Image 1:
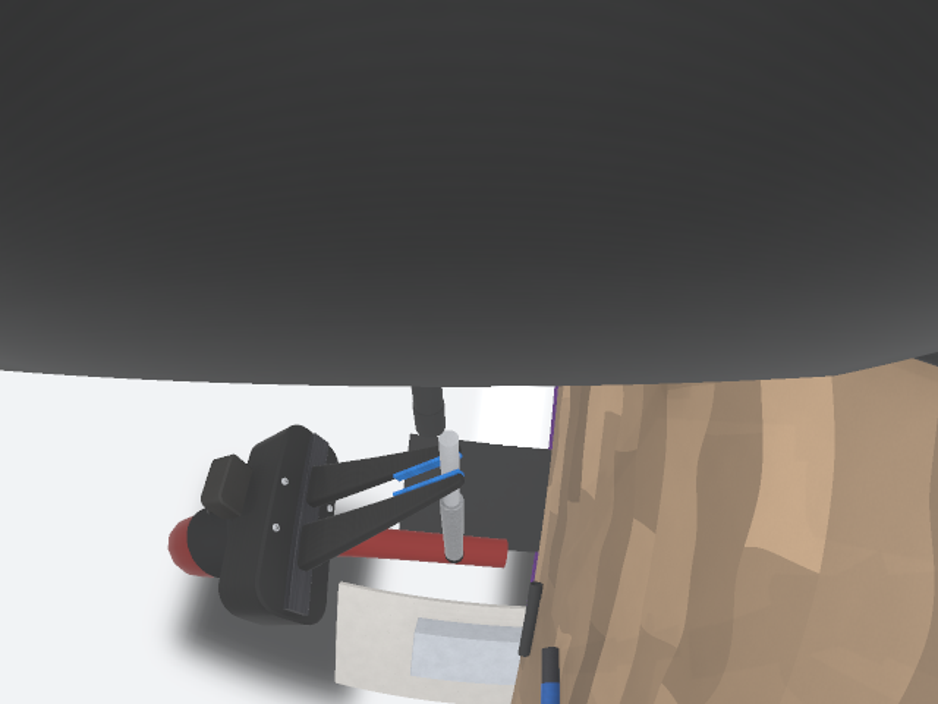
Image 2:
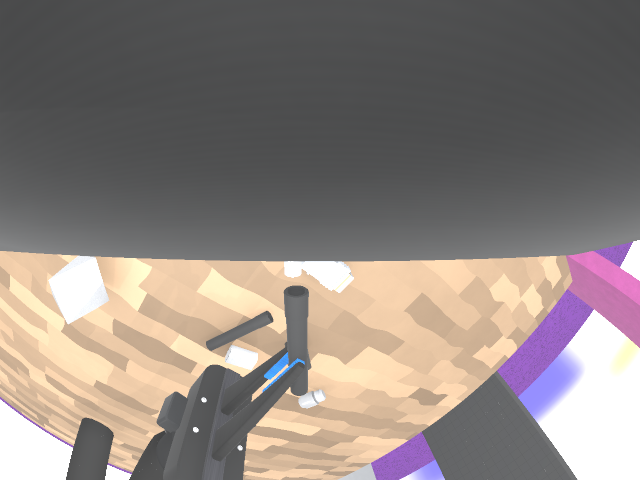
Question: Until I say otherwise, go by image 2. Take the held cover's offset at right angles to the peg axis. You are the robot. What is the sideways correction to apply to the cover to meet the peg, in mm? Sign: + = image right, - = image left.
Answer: -1.7 mm
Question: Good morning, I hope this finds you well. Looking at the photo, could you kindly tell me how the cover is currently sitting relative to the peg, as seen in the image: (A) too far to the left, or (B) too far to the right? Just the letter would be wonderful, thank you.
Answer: B
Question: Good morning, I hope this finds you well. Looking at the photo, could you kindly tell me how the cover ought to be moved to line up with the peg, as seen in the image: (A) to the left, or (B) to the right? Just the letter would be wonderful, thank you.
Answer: A
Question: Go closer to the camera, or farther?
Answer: Farther.
